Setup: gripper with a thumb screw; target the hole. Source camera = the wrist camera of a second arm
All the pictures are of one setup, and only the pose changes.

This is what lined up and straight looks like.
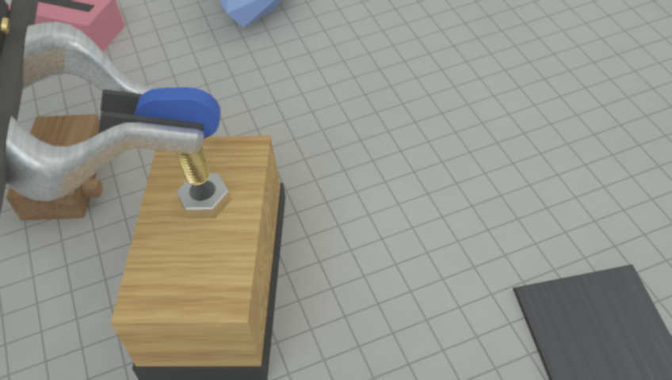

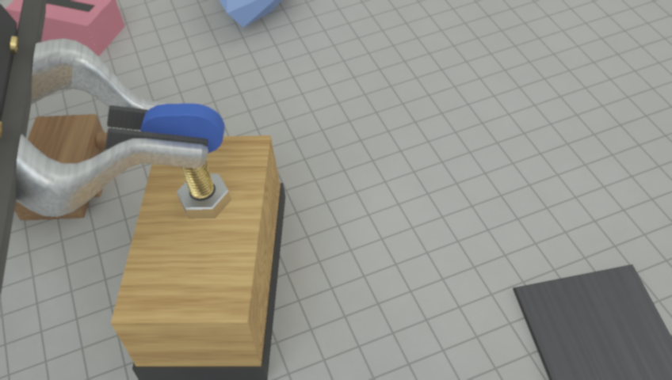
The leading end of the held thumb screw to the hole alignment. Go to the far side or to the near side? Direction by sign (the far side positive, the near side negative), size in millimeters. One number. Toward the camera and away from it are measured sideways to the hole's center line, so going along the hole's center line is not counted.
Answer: 0
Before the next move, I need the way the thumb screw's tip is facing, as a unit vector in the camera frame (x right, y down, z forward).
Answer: [0.07, 0.65, 0.76]

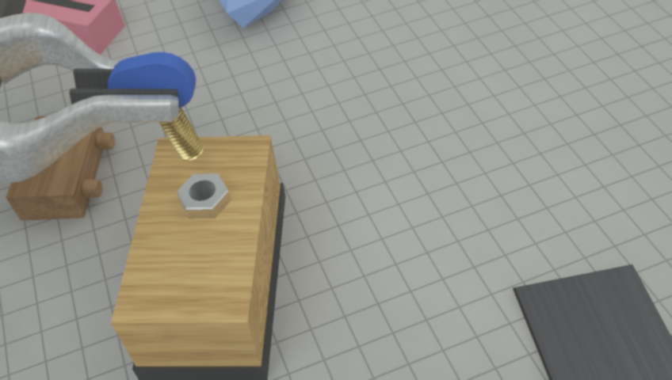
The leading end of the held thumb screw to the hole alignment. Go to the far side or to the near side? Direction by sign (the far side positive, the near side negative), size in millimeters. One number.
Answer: 2
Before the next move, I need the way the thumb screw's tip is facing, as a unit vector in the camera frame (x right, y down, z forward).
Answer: [0.27, 0.66, 0.70]

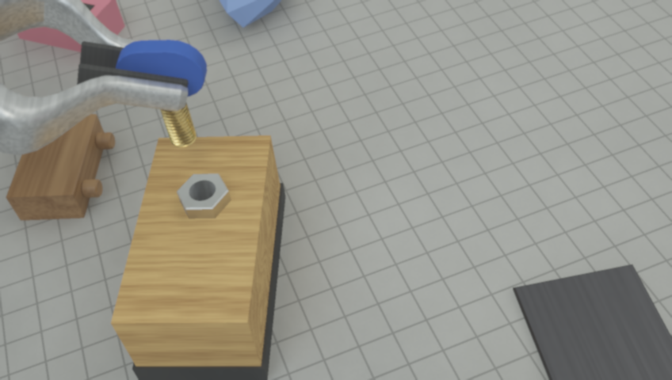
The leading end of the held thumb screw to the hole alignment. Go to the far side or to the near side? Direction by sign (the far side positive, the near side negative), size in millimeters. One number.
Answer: -1
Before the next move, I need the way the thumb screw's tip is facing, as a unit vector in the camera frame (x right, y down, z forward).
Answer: [0.07, 0.64, 0.76]

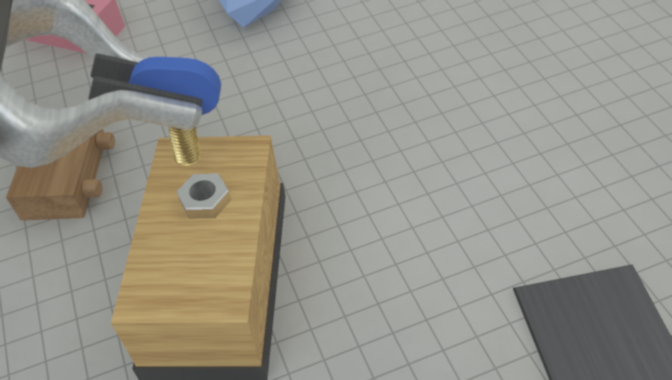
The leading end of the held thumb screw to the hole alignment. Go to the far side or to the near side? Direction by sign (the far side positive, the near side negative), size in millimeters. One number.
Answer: 5
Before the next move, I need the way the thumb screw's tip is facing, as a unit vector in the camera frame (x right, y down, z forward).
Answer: [-0.03, 0.66, 0.75]
